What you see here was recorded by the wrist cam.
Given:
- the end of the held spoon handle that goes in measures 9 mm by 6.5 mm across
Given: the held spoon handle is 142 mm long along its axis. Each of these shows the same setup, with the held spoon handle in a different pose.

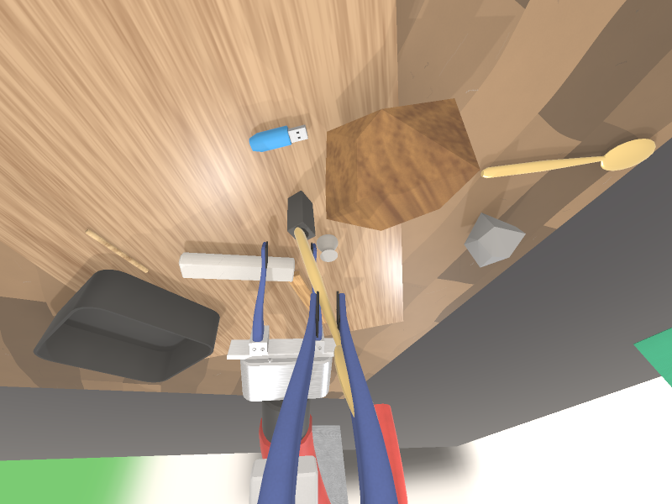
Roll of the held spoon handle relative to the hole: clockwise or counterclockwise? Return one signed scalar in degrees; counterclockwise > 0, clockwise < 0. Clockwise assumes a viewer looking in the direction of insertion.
-2

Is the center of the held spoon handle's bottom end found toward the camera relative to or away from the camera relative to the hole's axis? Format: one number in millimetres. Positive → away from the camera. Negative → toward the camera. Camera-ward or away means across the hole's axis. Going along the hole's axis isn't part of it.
-4.0

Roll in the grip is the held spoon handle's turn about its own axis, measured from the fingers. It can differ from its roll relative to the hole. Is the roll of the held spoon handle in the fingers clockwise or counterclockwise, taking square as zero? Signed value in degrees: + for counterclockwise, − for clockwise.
30

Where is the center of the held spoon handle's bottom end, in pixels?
(298, 230)

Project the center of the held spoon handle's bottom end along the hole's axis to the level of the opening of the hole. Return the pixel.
(298, 229)

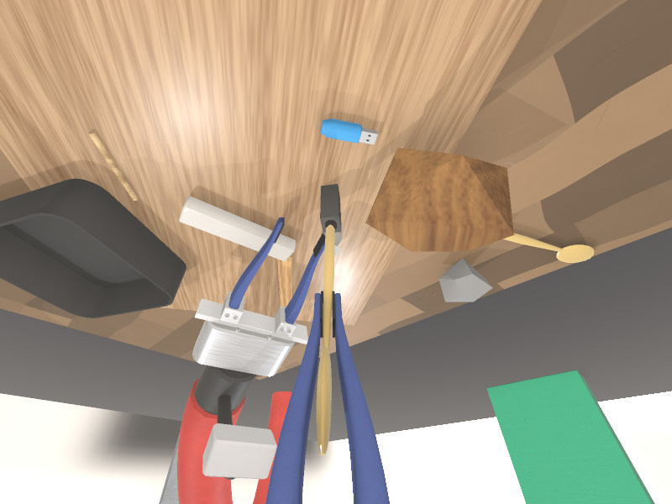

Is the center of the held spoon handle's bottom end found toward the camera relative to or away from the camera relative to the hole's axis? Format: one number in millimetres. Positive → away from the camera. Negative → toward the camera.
-5.6

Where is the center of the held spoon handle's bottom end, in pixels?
(330, 227)

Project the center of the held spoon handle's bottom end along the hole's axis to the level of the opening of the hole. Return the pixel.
(330, 220)
